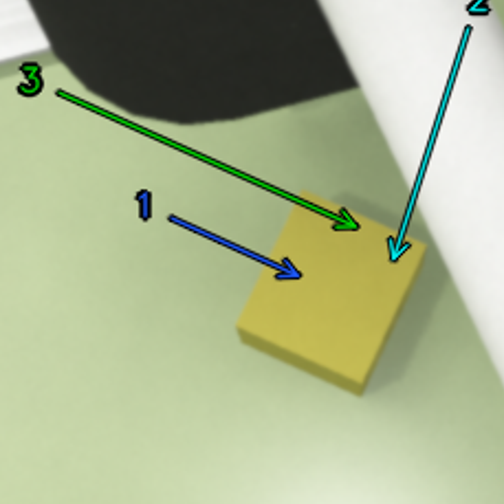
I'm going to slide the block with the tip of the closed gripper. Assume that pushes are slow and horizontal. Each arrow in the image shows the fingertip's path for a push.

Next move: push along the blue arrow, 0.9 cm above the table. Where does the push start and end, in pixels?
From (171, 218) to (297, 275)

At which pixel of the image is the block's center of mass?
(332, 295)

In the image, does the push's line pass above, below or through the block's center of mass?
Through it

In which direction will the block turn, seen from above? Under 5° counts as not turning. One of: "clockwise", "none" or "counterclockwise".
none
